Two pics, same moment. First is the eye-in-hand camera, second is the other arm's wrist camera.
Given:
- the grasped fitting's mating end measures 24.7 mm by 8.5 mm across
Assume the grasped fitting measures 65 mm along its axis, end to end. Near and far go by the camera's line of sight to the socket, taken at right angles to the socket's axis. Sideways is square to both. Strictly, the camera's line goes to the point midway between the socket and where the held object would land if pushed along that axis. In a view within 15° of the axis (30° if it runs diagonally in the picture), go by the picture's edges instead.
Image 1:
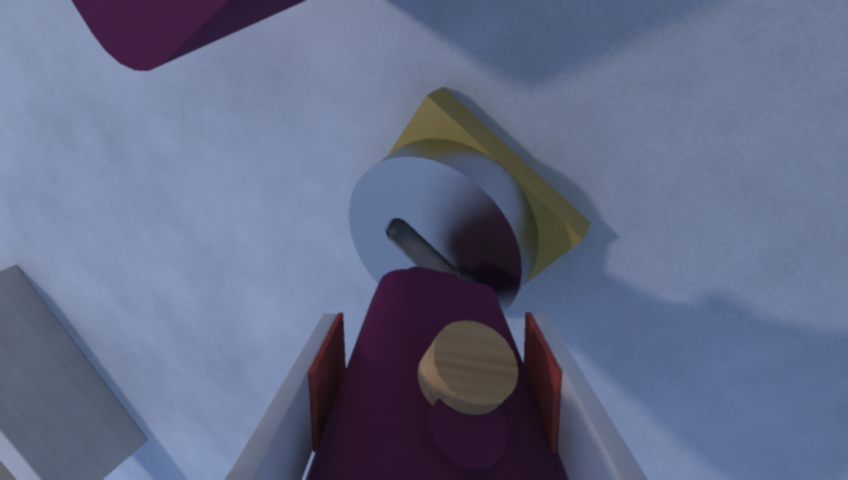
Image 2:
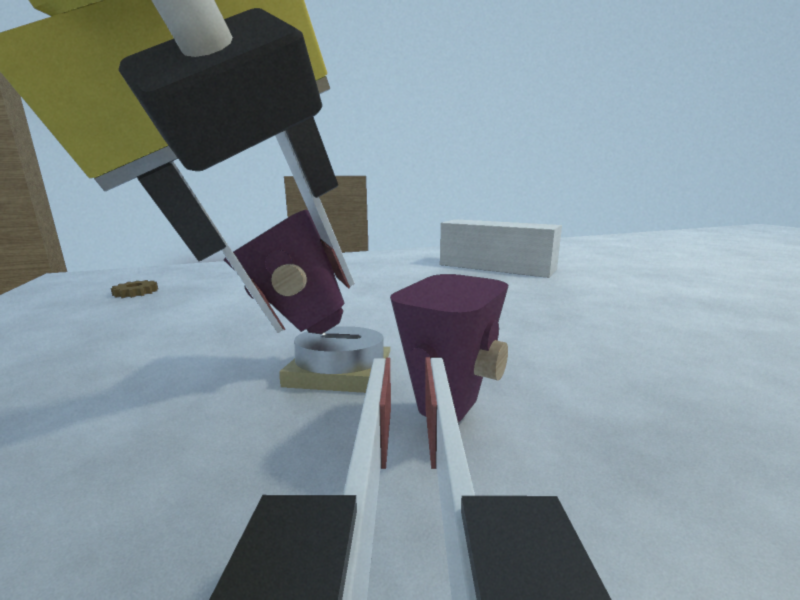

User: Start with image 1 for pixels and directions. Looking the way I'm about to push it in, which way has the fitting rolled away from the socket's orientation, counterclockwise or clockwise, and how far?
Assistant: Counterclockwise, 11.5°.

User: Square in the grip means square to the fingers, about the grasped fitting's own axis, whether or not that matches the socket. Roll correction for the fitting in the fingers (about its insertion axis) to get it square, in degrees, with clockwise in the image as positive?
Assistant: -19.1°

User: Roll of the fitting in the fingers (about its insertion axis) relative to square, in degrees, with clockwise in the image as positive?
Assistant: 19.1°

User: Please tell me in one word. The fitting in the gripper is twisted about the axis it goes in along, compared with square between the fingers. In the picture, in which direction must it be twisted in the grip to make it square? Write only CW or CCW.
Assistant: CCW

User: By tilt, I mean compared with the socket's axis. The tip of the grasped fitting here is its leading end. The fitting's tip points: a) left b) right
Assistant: a

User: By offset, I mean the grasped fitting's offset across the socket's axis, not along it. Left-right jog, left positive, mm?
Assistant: 6 mm
